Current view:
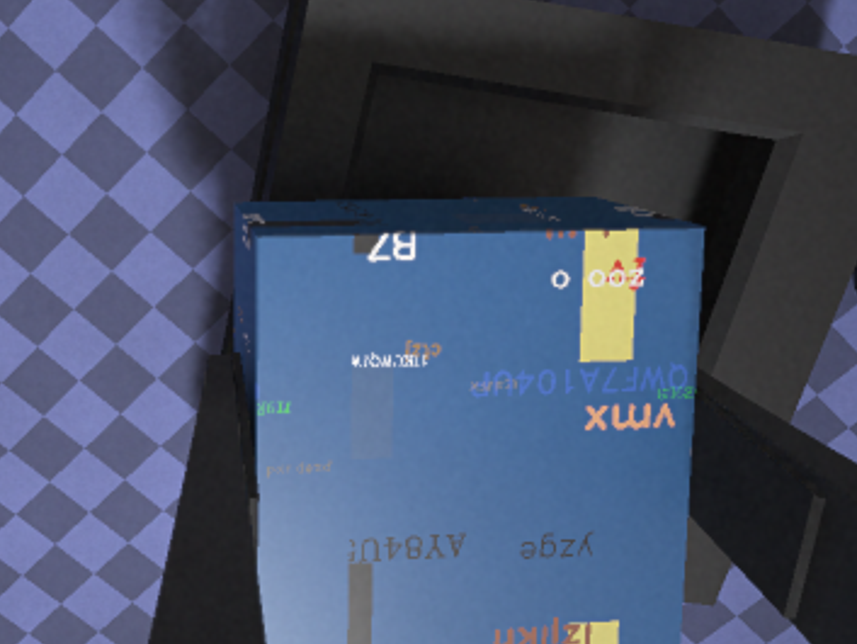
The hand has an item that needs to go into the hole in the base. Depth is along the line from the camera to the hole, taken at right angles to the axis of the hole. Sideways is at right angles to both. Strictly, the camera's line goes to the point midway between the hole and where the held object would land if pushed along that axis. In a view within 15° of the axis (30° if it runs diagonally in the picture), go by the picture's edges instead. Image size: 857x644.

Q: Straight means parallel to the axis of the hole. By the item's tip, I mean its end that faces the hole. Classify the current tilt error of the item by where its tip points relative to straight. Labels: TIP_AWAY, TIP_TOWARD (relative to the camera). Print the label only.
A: TIP_AWAY
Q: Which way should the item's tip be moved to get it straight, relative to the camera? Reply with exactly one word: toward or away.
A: toward
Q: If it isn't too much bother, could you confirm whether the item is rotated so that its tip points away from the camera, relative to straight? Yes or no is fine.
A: Yes
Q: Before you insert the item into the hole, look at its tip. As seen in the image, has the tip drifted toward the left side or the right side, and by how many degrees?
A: The left side, 8 degrees
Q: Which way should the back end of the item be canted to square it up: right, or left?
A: It should be canted left.
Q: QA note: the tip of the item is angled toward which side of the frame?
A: Left
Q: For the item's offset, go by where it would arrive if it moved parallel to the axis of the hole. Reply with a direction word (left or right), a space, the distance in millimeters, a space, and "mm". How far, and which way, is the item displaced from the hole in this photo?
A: left 23 mm
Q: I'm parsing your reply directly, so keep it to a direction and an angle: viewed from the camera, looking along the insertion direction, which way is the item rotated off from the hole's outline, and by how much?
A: counterclockwise 9°
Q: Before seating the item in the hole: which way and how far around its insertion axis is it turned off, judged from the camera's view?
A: counterclockwise 9°
